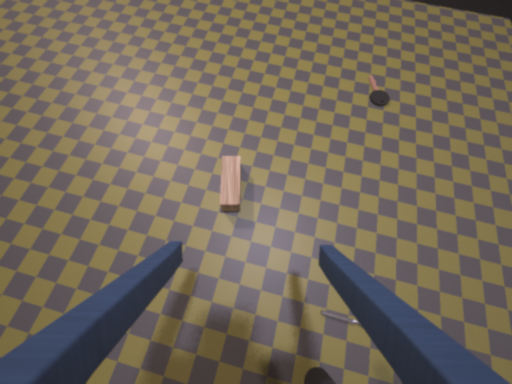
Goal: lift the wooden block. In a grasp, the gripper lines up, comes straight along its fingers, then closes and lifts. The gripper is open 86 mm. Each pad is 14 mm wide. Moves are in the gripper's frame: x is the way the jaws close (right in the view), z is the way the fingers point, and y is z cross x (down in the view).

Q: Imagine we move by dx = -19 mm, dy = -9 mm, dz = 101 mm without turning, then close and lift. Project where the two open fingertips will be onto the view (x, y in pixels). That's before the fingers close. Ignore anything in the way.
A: (194, 203) and (274, 206)

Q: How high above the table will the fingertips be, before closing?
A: 11 mm

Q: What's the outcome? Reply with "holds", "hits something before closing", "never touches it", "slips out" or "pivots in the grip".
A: holds
